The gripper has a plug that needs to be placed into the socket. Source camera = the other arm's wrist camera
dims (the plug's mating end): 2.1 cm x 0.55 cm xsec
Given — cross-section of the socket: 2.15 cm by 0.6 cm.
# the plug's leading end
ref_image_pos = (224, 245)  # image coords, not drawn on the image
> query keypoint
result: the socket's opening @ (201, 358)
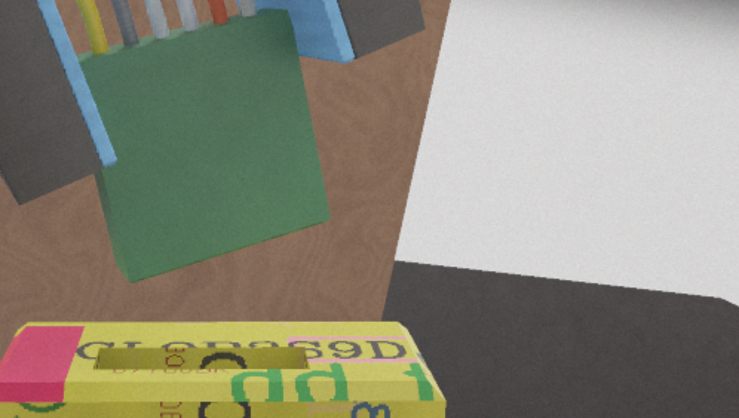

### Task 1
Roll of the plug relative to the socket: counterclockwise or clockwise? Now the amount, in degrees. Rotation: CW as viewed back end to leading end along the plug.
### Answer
Counterclockwise, 18°
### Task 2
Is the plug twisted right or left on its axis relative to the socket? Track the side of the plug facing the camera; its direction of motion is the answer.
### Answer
Right
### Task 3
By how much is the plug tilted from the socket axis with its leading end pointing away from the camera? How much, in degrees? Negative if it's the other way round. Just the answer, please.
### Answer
+4
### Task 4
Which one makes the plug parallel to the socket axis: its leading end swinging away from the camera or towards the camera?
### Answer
Towards
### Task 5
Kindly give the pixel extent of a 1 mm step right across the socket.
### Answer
9.8
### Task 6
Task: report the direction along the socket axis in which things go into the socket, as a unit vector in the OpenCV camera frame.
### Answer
[0.00, 0.99, 0.15]
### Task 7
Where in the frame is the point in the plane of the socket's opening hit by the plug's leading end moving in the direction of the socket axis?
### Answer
(224, 361)
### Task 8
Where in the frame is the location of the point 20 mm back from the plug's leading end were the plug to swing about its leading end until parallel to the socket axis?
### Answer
(225, 43)
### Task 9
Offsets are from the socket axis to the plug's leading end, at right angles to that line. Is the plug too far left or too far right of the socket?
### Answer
right
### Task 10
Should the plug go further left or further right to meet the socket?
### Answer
left
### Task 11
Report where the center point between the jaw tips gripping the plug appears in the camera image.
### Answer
(195, 98)
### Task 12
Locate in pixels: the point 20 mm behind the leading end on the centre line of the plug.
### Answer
(181, 49)
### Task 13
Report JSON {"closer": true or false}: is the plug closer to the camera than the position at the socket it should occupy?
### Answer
{"closer": true}
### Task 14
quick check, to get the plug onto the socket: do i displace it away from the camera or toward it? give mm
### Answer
away from the camera, 1 mm
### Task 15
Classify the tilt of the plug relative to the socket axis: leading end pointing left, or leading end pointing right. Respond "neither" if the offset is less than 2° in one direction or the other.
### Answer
Right
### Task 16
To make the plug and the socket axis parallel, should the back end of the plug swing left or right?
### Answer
Right
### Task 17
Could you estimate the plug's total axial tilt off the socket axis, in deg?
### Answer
13°
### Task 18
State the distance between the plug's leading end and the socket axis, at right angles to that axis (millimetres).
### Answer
2 mm
